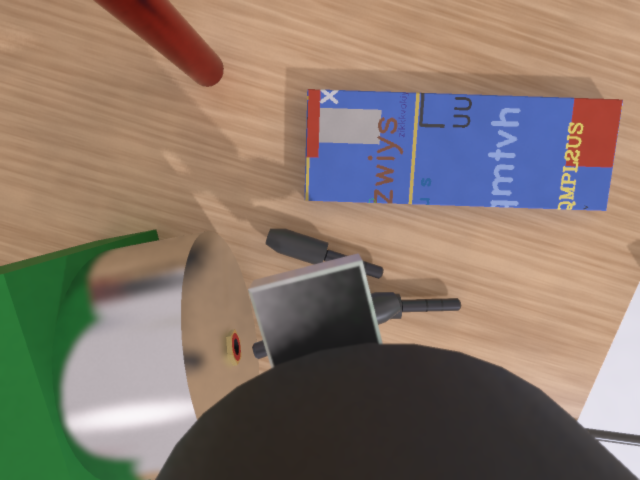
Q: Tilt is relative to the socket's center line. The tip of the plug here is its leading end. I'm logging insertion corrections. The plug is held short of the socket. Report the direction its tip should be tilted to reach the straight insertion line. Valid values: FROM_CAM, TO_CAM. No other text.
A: FROM_CAM
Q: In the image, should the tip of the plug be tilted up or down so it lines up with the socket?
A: up
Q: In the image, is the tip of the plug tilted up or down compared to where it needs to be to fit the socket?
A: down
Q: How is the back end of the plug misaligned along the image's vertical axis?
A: Tilted up
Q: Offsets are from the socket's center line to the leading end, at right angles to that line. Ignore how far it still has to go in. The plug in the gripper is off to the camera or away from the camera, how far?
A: To the camera, 6.4 mm.
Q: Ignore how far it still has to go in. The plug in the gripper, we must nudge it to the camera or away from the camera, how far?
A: Away from the camera, 6.4 mm.
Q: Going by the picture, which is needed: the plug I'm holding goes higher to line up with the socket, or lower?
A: higher
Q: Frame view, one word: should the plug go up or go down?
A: up
